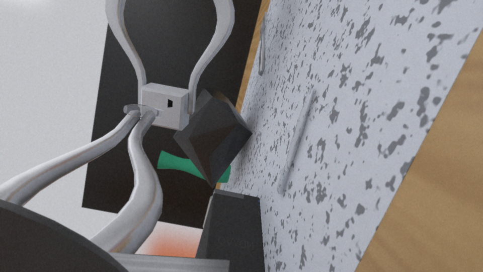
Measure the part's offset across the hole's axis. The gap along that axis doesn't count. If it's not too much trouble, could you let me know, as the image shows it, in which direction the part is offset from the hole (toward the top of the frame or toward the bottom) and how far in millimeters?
Toward the bottom of the frame, 3 mm
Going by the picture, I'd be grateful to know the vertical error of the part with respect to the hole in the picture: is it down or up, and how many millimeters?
Down, 3 mm
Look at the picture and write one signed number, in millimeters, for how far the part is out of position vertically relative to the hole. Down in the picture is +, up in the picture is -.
+3 mm
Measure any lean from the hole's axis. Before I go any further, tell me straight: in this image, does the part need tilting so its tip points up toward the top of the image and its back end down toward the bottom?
Yes
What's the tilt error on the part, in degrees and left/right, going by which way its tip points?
5° left
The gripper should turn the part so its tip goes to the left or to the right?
So the tip goes to the right.
